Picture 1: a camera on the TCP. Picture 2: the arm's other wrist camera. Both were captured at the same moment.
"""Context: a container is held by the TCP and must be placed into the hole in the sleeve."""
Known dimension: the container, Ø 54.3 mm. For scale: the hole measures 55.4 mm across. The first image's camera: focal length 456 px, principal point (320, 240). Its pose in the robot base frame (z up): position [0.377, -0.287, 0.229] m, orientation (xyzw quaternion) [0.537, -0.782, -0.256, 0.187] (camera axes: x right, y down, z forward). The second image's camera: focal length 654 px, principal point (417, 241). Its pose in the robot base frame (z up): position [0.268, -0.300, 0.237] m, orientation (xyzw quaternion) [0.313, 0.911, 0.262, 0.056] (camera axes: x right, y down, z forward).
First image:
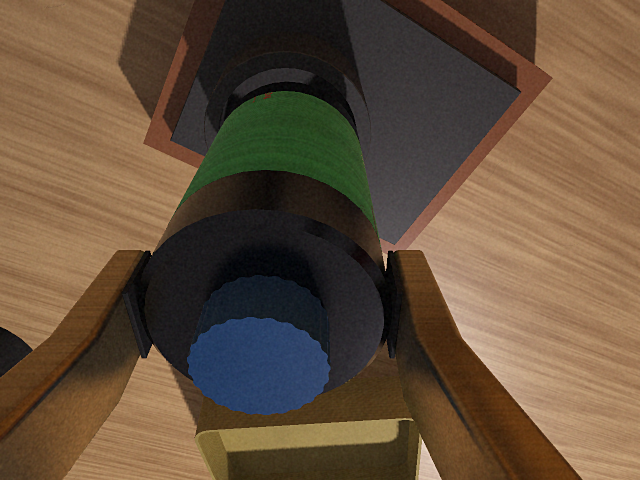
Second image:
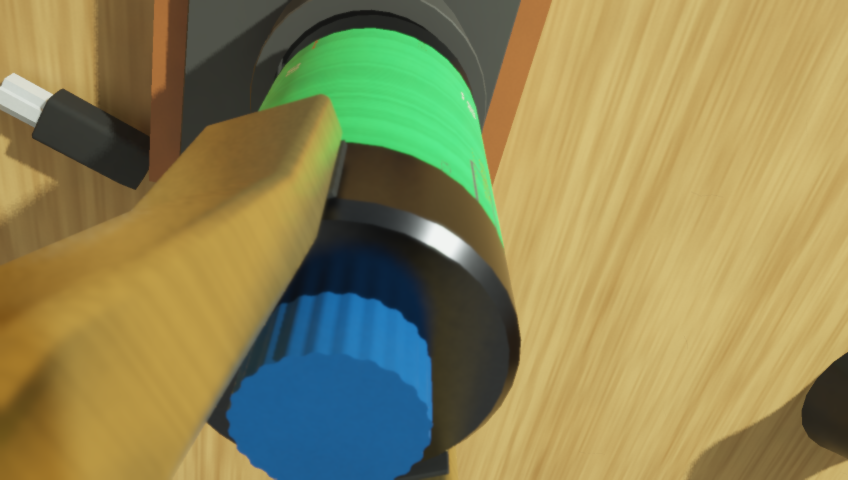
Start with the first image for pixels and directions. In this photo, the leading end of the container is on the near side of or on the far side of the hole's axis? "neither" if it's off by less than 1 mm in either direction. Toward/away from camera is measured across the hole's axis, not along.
far side
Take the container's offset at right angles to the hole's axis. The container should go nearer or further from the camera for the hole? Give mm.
Nearer, 1.7 mm.
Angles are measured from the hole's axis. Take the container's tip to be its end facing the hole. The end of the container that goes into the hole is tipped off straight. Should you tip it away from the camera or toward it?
toward
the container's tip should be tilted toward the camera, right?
yes
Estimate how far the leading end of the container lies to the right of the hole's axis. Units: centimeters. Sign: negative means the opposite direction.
0.13
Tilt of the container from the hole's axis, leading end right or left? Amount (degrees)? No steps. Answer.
right, 1°
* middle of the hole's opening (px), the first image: (288, 138)
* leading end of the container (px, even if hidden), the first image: (290, 151)
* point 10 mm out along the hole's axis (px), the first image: (287, 149)
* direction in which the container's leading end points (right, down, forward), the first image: [0.00, -0.54, 0.84]
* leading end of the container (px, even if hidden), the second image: (374, 115)
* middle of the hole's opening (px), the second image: (369, 110)
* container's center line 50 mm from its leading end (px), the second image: (361, 206)
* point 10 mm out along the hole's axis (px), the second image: (369, 123)
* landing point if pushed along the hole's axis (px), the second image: (374, 105)
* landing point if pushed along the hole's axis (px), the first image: (291, 142)
